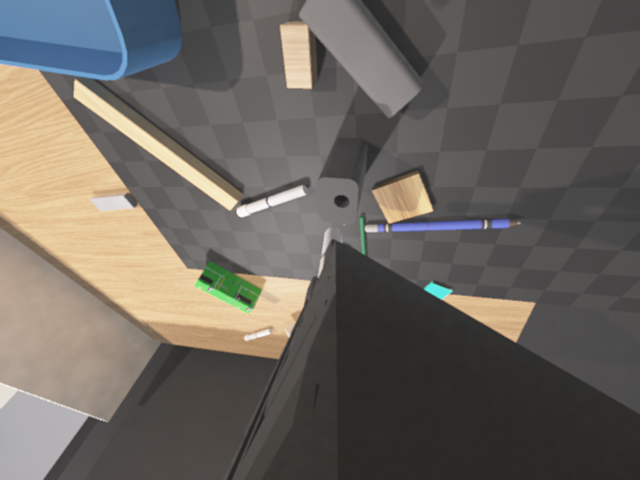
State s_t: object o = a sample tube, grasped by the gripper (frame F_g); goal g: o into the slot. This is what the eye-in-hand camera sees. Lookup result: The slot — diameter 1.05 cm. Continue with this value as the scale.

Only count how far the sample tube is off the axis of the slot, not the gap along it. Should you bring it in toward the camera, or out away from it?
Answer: Out away from it
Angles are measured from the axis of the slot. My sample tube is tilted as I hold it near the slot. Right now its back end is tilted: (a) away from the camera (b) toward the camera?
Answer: b
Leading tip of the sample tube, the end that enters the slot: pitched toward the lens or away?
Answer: Away
